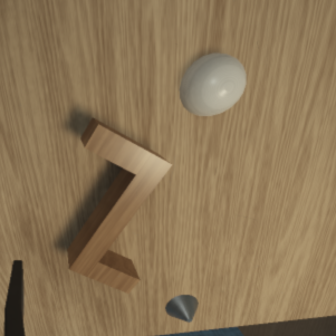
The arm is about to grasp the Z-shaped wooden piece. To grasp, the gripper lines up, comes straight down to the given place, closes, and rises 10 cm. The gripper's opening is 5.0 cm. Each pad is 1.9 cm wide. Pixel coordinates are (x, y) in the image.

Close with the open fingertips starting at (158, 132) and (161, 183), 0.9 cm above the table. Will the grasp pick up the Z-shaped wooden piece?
No
